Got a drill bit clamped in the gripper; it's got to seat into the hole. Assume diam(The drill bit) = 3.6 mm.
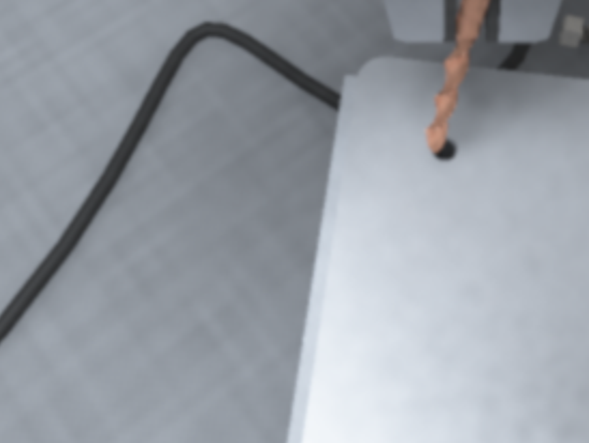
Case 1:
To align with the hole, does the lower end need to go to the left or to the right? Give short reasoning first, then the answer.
Lower end at (432, 143), hole at (444, 149)
Gap along the axis ≈ 6.2 mm
Pushed straight in, it lands at (430, 159)
Its miss has a component of 12.5 px to the left
Scale that way ≈ 5.91 px/mm
Offset = 12.5 / 5.91 = 2.1 mm
Final answer: Right
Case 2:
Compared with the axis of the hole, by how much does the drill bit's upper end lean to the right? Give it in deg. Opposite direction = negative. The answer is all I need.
4
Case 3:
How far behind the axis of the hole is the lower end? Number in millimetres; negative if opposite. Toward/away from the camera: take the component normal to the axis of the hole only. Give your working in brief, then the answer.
Lower end at (432, 143), hole at (444, 149)
Gap along the axis ≈ 6.2 mm
Pushed straight in, it lands at (430, 159)
Its miss has a component of 12.9 px toward the viewer
Scale that way ≈ 5.37 px/mm
Offset = 12.9 / 5.37 = 2.4 mm
Final answer: -2.4
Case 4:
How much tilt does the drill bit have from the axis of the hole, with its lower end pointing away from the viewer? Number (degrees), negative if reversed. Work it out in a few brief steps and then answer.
Lower end at (432, 143)
30 mm back along its center line: (467, 27)
If it were straight, that would be at (447, 50)
The difference has a component of 27.7 px away from the viewer
At about 6.15 px/mm, that's 27.7 / 6.15 = 4.5 mm
Its upper end leans asin(4.5 / 30) = 9° that way, so its lower end points toward the viewer
Final answer: -9
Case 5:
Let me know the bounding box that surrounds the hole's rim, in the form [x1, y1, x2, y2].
[433, 138, 455, 159]
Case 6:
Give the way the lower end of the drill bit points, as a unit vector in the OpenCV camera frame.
[-0.15, 0.60, 0.79]
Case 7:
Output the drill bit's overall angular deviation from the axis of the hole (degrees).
10 degrees
